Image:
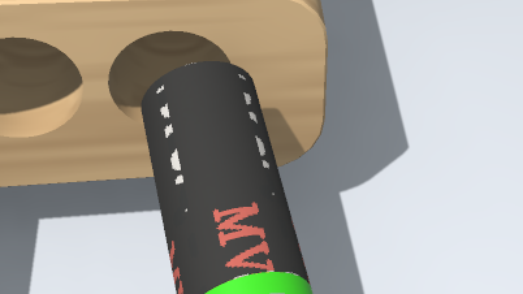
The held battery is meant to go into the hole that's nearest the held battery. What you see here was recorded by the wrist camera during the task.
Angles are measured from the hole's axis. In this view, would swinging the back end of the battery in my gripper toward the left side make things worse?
No
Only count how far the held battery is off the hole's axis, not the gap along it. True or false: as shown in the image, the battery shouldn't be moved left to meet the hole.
False
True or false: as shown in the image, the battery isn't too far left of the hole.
True
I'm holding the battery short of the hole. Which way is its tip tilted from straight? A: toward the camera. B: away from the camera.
A
